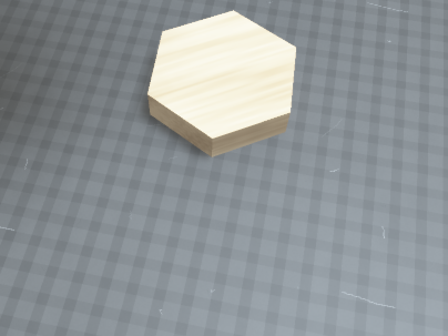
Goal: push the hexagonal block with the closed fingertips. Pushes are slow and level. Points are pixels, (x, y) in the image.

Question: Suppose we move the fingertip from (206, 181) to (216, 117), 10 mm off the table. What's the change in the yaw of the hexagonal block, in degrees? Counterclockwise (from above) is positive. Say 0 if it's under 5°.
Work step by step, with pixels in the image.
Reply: In the image, it goes mostly up.
The center of mass is at (223, 81).
The push's line passes through the center of mass.
Pushing up, through the center of mass, slides it with almost no turn.
Answer: 0
